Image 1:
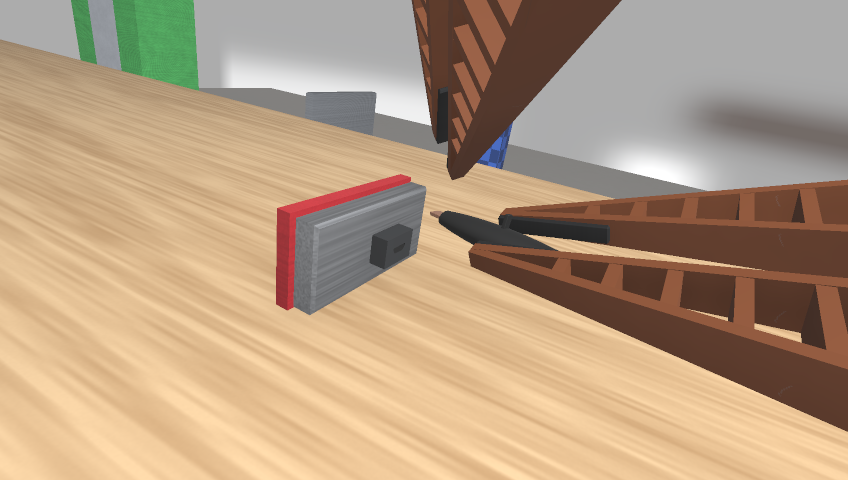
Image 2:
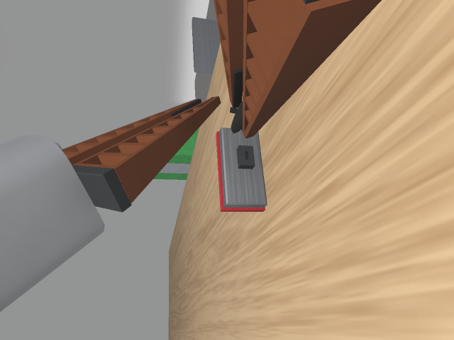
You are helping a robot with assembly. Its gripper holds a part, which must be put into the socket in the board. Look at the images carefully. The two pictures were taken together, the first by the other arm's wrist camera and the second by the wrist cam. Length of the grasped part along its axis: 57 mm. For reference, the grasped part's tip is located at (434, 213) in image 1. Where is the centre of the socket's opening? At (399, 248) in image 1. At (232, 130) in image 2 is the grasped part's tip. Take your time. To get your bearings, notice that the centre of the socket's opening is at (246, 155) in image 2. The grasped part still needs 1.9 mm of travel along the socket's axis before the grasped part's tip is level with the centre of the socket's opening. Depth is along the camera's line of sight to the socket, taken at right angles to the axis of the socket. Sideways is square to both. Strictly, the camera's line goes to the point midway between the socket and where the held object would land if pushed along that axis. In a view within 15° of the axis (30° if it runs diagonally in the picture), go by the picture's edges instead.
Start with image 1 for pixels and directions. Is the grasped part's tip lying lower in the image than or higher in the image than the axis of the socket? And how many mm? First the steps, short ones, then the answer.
Tip at (434, 213), socket at (399, 248)
Gap along the axis ≈ 1.9 mm
Pushed straight in, it lands at (429, 211)
Its miss has a component of 45.6 px toward the top of the picture
Scale that way ≈ 2.92 px/mm
Offset = 45.6 / 2.92 = 15.6 mm
So: higher, 15.6 mm

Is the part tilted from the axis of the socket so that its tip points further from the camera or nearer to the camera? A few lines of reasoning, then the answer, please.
Tip at (434, 213)
20 mm back along its center line: (481, 233)
If it were straight, that would be at (485, 231)
The difference has a component of 2.5 px nearer to the camera
At about 0.93 px/mm, that's 2.5 / 0.93 = 2.7 mm
Its tail end leans asin(2.7 / 20) = 8° that way, so its tip points further from the camera
So: further

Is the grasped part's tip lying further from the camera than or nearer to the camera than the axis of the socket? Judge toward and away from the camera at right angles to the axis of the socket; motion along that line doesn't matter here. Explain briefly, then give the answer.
Image 1: tip at (434, 213), socket at (399, 248)
Image 2: tip at (232, 130), socket at (246, 155)
Let g be the gap along the axis, d the offset away from image 1's camera, and s the offset downward in image 1
s ≈ -15.6 mm
In image 1 it looks 6.8 mm out along the axis: 0.89 g + 0.46 d + 0.03 s = 6.8
In image 2 it looks 8.9 mm out along the axis: 0.53 g + 0.84 d + 0.14 s = 8.9
Solving: g = 2.0 mm, d = 11.9 mm
So: further

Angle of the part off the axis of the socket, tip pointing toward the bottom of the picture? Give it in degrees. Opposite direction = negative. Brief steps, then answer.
Tip at (434, 213)
20 mm back along its center line: (481, 233)
If it were straight, that would be at (485, 231)
The difference has a component of 4.0 px toward the bottom of the picture
At about 3.02 px/mm, that's 4.0 / 3.02 = 1.3 mm
Its tail end leans asin(1.3 / 20) = 4° that way, so its tip points toward the top of the picture
So: -4

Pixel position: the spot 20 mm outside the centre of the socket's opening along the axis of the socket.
(452, 270)

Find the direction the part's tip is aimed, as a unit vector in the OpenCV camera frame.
[-0.76, -0.37, 0.54]

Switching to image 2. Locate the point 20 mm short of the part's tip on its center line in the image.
(241, 118)

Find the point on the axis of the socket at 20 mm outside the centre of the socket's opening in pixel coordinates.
(256, 140)

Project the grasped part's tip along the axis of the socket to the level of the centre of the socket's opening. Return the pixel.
(232, 131)

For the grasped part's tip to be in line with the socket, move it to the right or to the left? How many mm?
right, 16.6 mm

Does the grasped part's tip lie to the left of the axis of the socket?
yes

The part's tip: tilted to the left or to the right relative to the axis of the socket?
left
